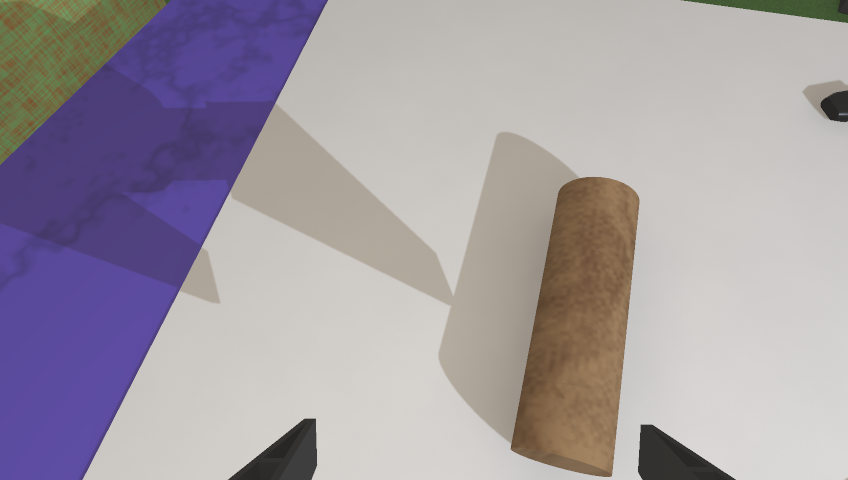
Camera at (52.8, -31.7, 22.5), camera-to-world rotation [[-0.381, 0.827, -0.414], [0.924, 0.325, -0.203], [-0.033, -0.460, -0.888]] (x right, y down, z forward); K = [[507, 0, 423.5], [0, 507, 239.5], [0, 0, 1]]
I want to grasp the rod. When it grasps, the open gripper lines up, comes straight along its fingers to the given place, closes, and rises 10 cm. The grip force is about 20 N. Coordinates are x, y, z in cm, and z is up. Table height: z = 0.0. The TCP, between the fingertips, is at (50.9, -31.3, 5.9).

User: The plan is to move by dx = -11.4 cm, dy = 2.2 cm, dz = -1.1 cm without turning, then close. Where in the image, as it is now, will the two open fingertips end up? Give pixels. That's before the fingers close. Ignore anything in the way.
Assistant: (498, 190) and (742, 191)

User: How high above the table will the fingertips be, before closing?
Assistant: 4.8 cm

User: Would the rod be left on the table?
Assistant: Yes.

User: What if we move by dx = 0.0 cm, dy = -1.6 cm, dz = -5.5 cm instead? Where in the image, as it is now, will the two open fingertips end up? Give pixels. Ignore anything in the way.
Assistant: (311, 440) and (552, 444)

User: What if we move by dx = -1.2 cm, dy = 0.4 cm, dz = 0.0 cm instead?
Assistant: (345, 408) and (659, 413)
